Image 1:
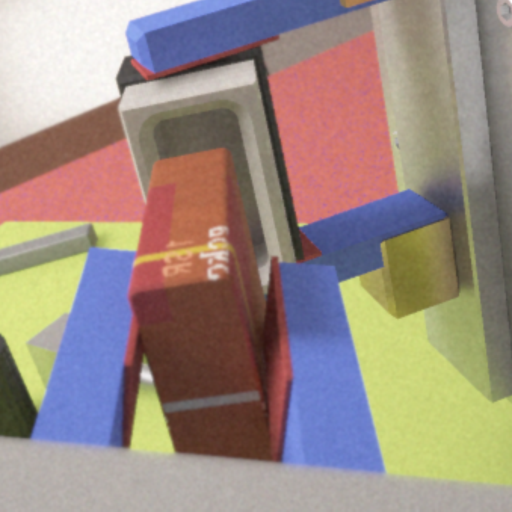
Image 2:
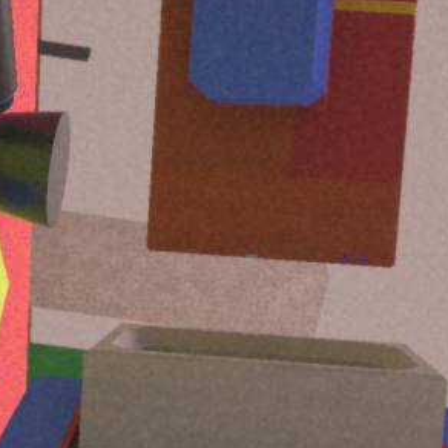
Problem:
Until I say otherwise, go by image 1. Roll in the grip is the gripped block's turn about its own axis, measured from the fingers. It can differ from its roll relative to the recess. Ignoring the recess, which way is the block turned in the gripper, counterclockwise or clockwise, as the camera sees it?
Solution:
It's turned counterclockwise in the gripper.
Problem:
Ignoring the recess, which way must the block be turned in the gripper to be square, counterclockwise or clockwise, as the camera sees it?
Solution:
It must be turned clockwise in the gripper.
